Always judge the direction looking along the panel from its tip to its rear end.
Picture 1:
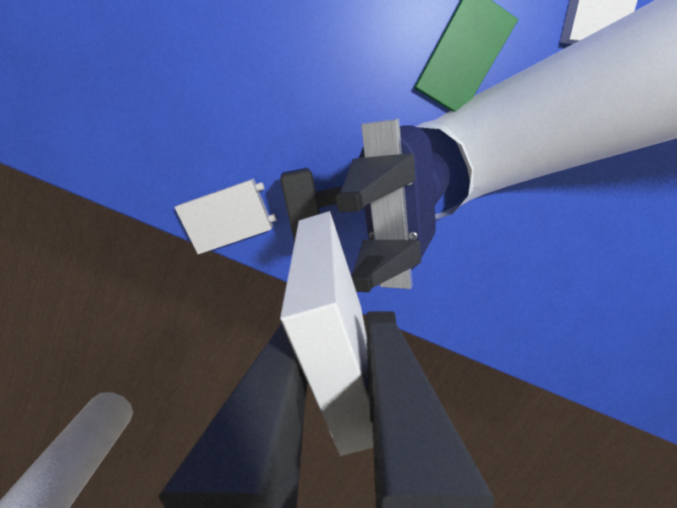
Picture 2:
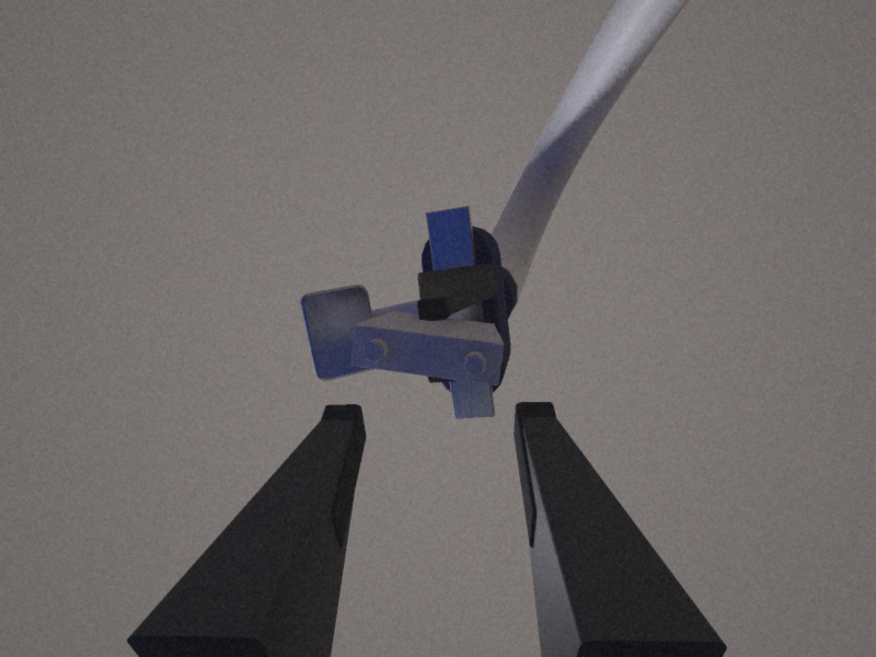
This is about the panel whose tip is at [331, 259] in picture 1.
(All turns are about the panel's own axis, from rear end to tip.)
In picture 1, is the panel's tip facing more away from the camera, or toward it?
away
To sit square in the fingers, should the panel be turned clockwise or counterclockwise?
counterclockwise
